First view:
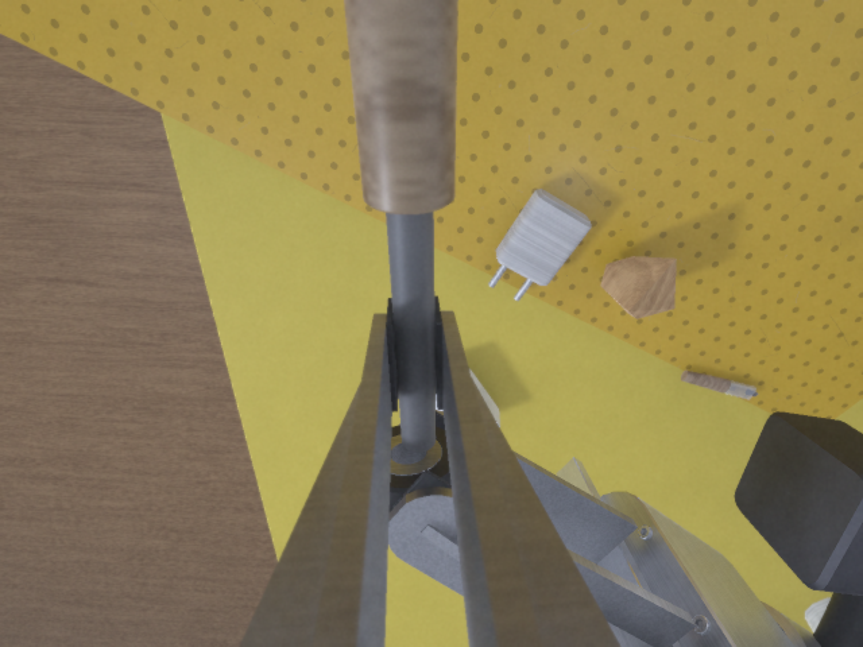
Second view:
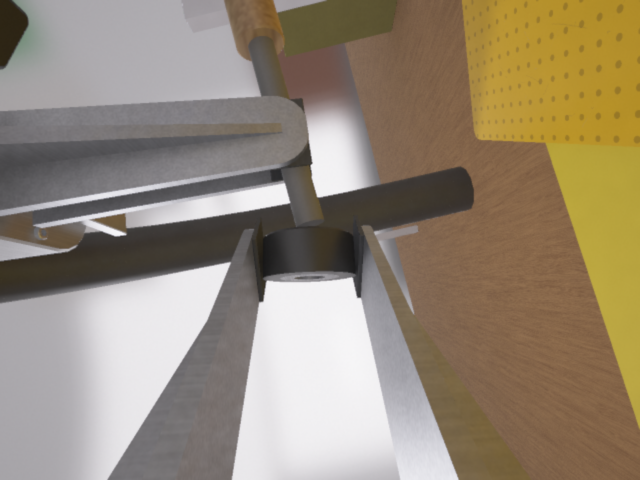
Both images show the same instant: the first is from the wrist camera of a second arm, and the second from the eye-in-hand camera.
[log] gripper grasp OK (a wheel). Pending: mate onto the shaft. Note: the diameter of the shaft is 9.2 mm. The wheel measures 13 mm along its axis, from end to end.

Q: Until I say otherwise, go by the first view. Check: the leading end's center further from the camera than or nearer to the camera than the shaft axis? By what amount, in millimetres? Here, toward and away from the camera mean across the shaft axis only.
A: Nearer, 1.5 mm
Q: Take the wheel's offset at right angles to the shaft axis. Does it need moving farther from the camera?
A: Yes.
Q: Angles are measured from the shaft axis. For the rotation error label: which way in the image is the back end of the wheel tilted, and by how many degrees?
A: Right, 2°
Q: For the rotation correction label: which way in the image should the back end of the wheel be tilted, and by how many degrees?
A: Left, 2°
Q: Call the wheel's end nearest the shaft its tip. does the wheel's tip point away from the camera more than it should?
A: yes
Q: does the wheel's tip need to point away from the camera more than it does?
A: no
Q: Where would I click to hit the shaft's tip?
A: [418, 439]
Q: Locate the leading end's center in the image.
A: [408, 452]
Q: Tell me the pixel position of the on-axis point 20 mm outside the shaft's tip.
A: [420, 485]
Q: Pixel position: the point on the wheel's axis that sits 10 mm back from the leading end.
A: [411, 482]
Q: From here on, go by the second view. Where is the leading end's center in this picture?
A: [308, 237]
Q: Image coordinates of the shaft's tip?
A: [310, 224]
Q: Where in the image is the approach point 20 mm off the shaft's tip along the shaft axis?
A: [327, 285]
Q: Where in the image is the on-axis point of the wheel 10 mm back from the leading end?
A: [309, 267]
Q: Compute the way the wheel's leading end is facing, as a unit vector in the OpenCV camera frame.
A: [-0.05, -0.98, 0.22]
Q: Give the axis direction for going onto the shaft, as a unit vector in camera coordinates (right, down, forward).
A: [-0.27, -0.95, 0.16]
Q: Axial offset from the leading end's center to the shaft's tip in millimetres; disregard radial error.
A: 3.3 mm
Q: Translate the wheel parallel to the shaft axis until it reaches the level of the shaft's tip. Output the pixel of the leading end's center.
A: [305, 227]
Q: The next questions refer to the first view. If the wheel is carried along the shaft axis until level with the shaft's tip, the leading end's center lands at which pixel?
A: [408, 444]
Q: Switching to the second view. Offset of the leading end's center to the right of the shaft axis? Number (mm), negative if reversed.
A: -1.7
